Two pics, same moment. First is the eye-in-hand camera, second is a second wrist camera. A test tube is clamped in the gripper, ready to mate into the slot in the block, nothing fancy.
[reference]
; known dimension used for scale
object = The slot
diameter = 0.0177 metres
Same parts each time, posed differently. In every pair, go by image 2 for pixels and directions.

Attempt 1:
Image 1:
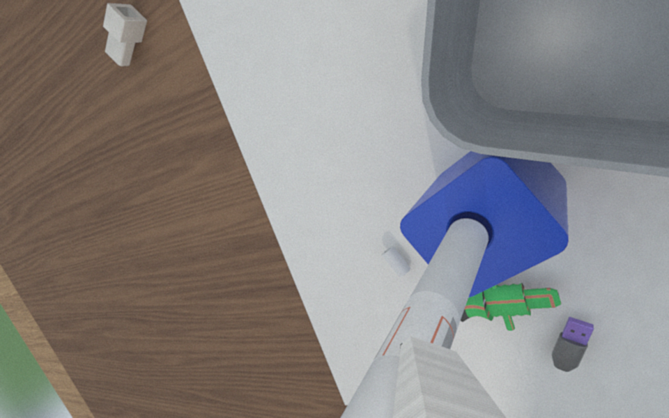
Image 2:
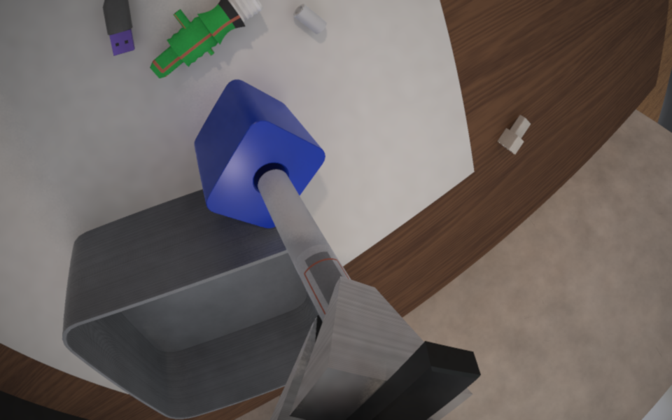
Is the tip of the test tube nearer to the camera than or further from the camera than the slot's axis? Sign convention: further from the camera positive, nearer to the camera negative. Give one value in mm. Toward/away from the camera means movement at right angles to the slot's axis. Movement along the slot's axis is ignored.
0.0

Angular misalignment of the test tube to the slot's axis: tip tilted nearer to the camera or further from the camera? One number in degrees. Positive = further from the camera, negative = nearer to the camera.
0

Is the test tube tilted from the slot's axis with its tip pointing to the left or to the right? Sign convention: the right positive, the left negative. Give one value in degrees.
0

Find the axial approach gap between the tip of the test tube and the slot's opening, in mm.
2.9 mm

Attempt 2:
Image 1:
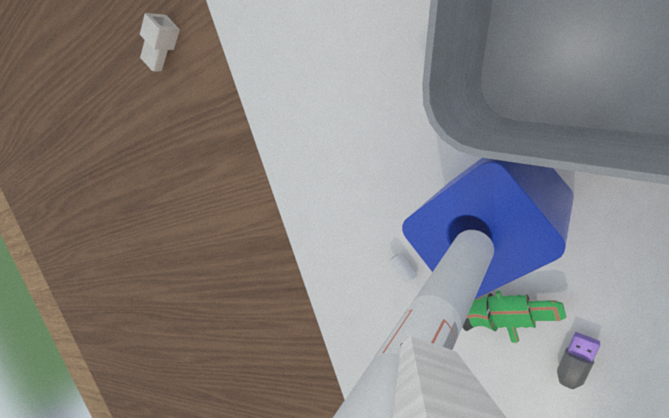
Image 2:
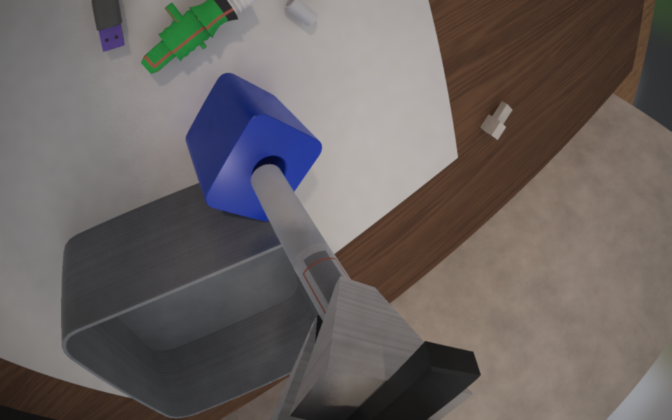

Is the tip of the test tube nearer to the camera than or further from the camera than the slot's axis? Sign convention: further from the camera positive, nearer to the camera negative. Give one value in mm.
-2.9

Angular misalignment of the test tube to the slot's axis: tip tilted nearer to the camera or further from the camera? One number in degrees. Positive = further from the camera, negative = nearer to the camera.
0

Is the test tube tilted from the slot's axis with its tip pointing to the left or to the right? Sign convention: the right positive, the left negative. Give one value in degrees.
2

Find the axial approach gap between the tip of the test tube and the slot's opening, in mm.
5.0 mm

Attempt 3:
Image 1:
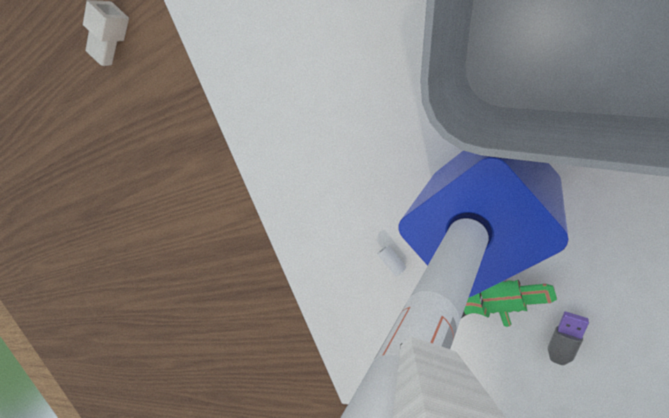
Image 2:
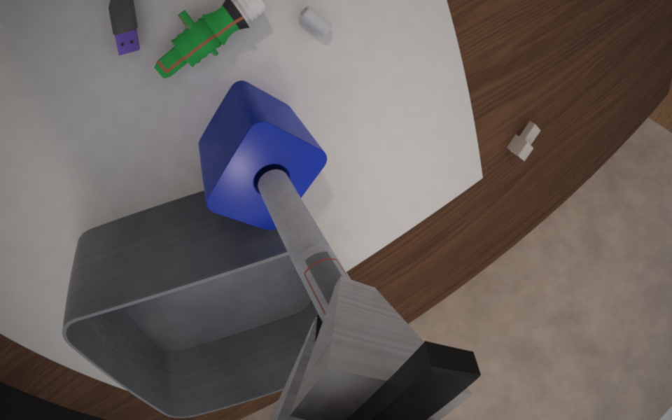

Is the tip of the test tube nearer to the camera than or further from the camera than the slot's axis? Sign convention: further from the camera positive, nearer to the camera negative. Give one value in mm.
-0.2

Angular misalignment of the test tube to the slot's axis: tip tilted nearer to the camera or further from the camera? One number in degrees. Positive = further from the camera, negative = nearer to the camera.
-1

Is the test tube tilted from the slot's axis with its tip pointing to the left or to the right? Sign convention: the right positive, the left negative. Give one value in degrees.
-2

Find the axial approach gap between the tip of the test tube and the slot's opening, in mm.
1.9 mm

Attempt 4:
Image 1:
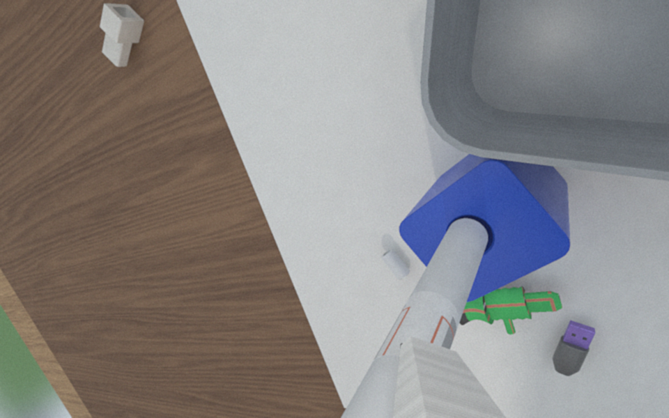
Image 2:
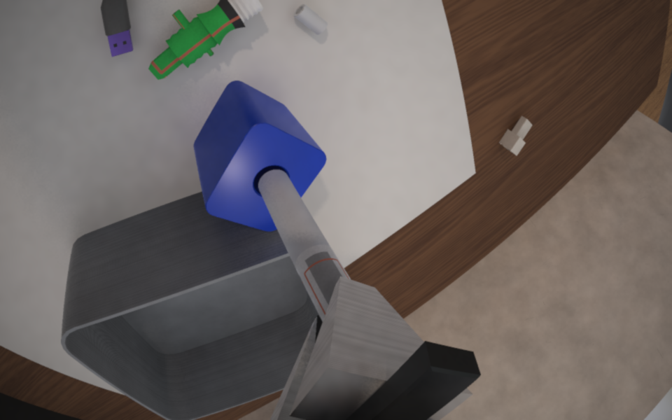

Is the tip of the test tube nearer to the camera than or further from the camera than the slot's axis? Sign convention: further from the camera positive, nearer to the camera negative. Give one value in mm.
0.5

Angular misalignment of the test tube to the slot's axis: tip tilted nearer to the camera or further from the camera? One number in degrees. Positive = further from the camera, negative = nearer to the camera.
0

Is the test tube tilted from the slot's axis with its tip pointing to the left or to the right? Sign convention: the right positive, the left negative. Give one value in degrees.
0

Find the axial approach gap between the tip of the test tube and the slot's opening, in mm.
0.2 mm
